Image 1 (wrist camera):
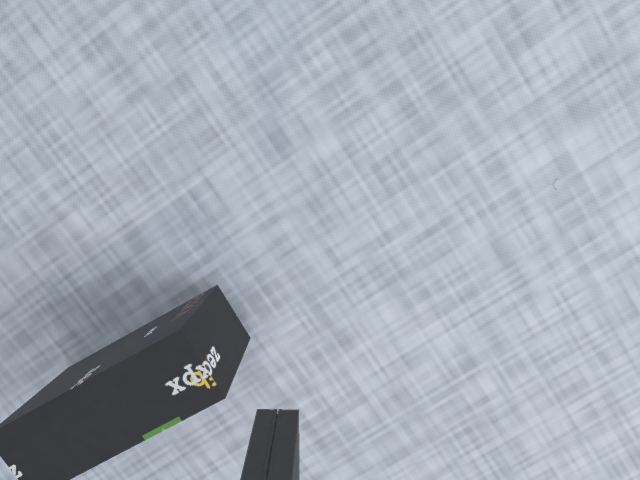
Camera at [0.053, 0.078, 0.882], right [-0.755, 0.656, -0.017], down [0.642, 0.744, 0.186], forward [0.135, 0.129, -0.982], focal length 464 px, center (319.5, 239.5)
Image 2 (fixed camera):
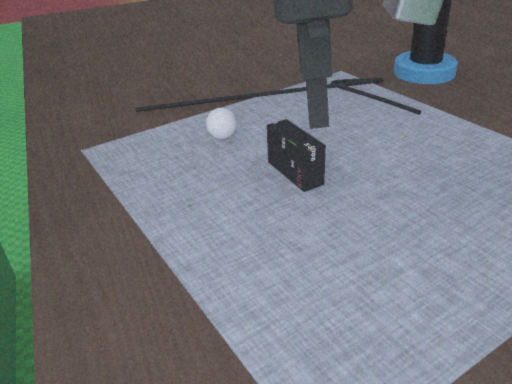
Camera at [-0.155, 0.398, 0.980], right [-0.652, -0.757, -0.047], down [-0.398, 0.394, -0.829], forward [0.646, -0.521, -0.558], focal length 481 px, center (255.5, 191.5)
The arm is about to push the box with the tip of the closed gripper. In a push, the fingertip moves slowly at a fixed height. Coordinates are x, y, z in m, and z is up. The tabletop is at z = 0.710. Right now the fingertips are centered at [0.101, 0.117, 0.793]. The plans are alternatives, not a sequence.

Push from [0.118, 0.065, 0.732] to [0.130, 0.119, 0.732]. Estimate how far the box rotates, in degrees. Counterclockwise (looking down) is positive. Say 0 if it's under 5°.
-50

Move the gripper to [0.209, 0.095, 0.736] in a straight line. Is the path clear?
No

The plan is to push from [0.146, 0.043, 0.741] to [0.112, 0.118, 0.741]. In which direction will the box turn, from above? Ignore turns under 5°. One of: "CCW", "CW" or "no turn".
CW

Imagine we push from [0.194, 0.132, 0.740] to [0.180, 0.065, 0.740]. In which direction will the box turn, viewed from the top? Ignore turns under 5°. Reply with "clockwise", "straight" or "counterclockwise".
clockwise

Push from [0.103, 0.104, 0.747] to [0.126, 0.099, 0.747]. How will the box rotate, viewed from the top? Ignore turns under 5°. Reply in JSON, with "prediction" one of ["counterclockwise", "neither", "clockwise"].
{"prediction": "neither"}

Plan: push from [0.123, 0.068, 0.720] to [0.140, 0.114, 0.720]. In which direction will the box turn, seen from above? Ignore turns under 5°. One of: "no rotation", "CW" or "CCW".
CW
